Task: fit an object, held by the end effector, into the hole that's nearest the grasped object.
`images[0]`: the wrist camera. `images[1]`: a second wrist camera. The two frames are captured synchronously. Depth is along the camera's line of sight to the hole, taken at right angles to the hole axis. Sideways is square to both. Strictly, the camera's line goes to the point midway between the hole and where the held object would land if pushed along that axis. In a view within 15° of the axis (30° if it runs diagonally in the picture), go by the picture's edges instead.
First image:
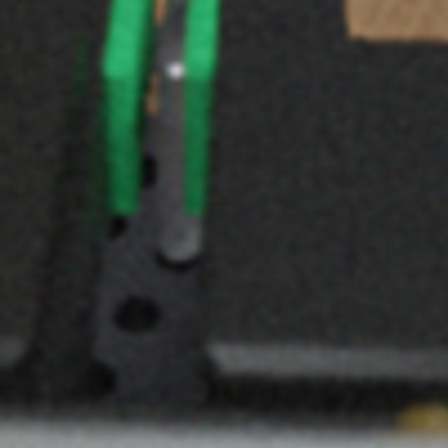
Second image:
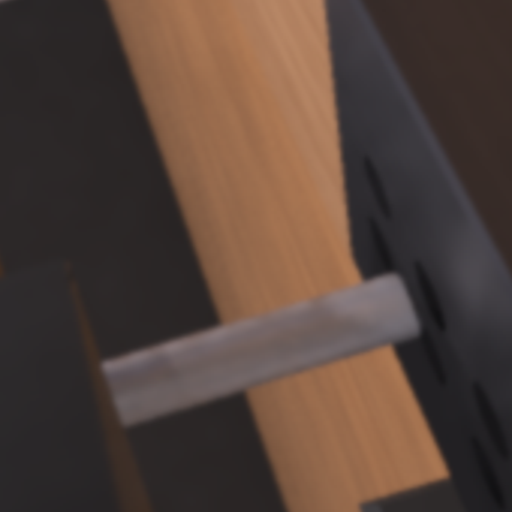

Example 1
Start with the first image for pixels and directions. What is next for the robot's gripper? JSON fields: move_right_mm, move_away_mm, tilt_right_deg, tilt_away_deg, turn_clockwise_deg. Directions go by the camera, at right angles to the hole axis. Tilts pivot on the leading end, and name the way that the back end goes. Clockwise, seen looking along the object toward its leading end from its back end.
{"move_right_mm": -0.1, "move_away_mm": 0.2, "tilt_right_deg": 0, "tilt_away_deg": 0, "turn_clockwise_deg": 0}
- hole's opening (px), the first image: (178, 253)
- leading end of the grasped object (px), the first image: (179, 246)
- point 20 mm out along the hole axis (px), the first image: (176, 99)
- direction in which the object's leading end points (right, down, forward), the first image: [-0.02, 0.82, 0.58]
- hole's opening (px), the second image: (429, 295)
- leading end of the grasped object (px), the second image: (411, 302)
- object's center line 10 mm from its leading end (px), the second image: (258, 349)
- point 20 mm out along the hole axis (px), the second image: (124, 389)
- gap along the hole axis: 1 mm
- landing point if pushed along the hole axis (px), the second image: (431, 296)
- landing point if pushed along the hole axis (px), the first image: (179, 255)
